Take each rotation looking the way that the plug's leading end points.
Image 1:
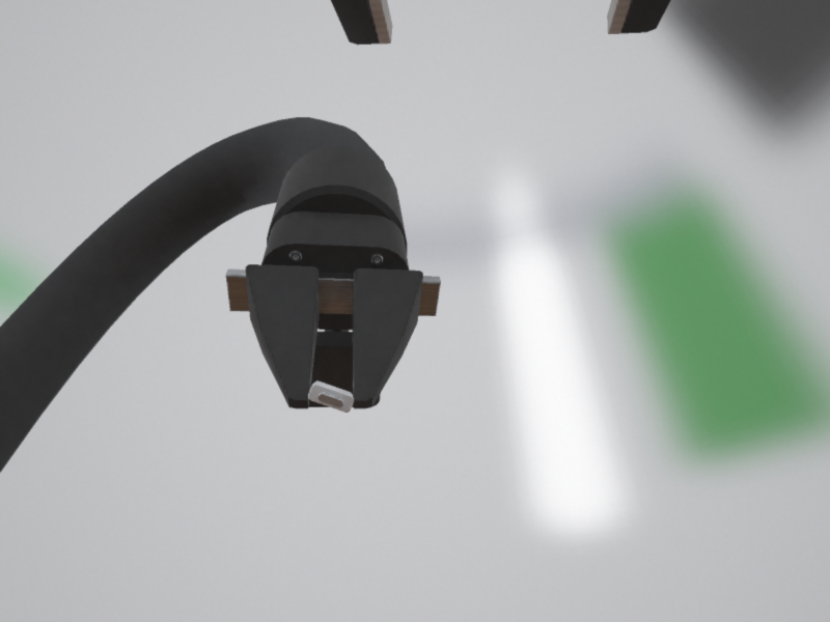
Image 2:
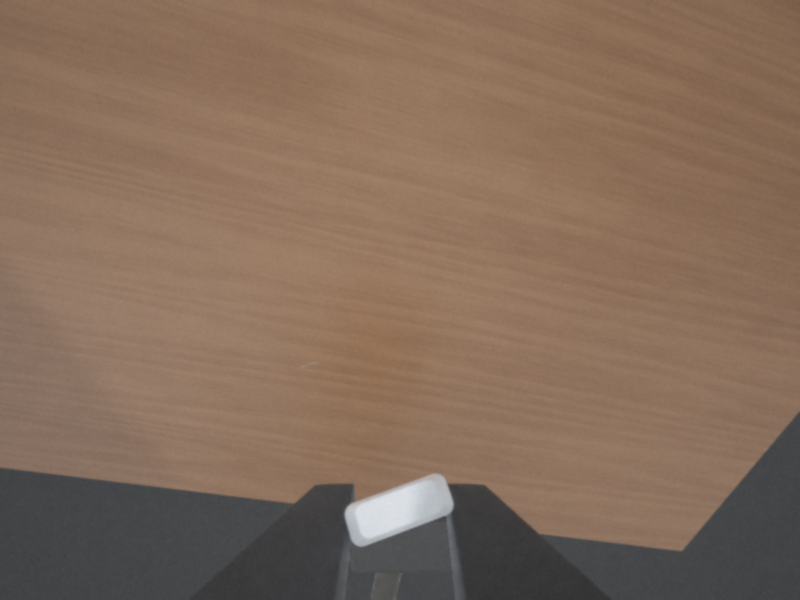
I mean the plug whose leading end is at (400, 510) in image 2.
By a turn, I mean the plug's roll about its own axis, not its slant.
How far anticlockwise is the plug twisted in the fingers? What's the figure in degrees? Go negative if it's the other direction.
+19
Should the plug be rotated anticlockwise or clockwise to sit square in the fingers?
Clockwise
